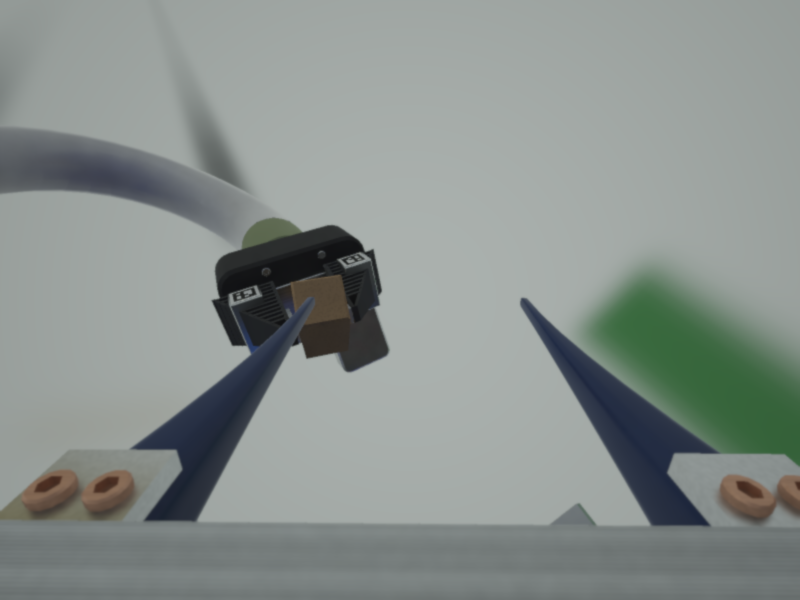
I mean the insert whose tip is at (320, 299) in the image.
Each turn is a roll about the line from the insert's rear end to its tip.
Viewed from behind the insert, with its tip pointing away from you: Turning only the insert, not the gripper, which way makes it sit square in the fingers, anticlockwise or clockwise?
clockwise
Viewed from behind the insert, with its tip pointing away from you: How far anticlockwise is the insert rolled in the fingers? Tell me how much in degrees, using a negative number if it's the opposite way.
11.8
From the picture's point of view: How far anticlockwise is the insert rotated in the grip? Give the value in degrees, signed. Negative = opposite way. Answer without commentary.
-11.8
